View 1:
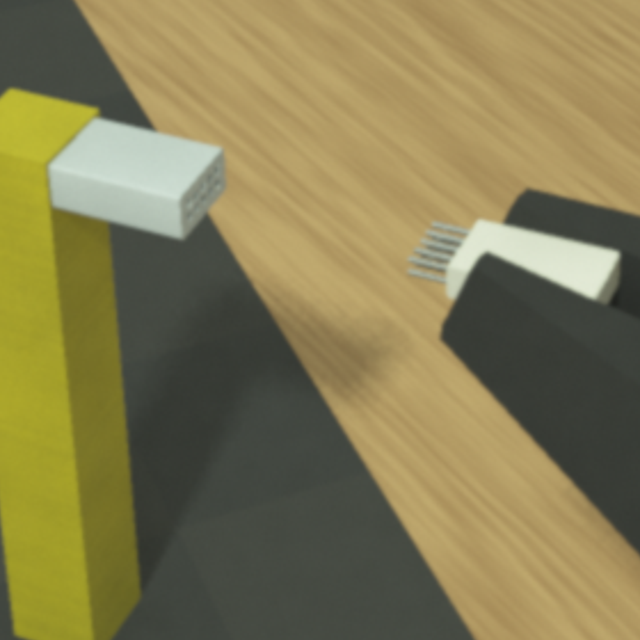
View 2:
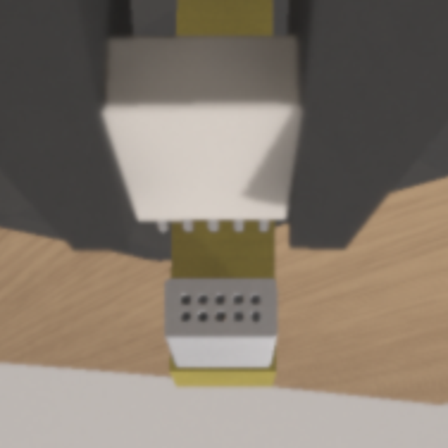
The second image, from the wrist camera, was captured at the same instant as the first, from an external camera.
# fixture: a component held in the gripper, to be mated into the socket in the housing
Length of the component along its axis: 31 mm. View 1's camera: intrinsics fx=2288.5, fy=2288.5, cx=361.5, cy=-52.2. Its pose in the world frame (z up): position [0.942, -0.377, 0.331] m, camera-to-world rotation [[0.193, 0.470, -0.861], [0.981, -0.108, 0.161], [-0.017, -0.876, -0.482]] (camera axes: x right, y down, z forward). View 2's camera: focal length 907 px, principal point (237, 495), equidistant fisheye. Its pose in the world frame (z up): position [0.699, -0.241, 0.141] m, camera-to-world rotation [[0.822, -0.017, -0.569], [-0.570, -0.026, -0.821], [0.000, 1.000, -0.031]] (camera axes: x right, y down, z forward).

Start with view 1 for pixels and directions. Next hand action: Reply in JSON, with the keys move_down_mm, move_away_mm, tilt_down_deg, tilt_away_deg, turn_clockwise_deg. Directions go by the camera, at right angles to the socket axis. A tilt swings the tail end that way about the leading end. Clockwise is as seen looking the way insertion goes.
{"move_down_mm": -0.1, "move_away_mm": -0.2, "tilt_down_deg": 0, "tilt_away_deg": 0, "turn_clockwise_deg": 0}
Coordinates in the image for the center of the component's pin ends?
(421, 247)
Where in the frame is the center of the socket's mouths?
(203, 193)
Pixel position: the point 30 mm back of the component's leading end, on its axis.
(597, 290)
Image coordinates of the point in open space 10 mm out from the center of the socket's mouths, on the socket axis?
(256, 206)
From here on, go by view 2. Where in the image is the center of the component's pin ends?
(213, 215)
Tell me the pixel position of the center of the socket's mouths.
(220, 307)
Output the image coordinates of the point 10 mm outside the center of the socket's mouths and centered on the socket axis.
(219, 290)
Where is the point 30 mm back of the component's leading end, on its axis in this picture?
(202, 79)
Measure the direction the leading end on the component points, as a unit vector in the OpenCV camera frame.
[0.00, 0.03, 1.00]
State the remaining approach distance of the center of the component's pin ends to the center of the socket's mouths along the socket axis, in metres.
0.0396 m
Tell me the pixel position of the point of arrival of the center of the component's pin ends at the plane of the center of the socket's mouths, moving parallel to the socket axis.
(220, 306)
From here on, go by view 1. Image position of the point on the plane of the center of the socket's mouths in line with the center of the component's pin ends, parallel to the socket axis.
(203, 194)
